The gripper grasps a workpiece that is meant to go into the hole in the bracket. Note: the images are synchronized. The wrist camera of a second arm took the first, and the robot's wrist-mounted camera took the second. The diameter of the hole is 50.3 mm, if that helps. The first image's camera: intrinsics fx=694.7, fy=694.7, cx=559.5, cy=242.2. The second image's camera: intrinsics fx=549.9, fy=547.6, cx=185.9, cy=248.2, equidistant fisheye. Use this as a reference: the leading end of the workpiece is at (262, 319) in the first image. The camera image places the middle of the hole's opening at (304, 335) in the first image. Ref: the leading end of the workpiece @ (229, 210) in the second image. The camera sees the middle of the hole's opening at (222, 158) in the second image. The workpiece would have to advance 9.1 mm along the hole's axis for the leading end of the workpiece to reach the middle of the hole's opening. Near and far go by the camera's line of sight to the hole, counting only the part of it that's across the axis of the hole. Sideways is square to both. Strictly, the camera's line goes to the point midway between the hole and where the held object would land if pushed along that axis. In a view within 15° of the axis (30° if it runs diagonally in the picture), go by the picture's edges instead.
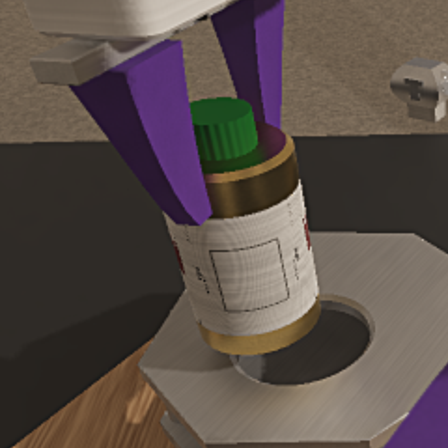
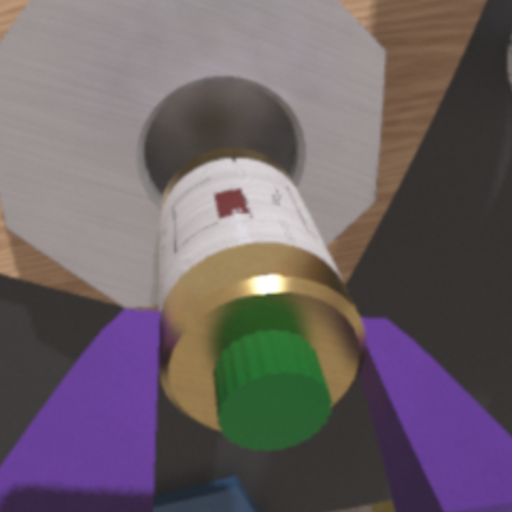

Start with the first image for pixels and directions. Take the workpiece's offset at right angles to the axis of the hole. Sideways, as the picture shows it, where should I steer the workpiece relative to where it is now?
Further right
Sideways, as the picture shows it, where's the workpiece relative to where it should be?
Too far left
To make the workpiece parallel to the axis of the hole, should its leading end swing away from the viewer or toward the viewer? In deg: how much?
1° toward
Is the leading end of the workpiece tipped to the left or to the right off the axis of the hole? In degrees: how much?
1° left
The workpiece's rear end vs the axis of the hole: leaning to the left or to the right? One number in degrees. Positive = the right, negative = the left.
1
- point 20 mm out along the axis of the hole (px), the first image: (295, 295)
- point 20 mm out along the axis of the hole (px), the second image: (227, 184)
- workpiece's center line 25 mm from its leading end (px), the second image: (238, 249)
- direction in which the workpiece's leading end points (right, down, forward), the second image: [-0.03, -0.50, 0.87]
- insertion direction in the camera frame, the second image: [-0.02, -0.51, 0.86]
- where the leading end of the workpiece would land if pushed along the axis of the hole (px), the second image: (226, 197)
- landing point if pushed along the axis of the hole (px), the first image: (267, 337)
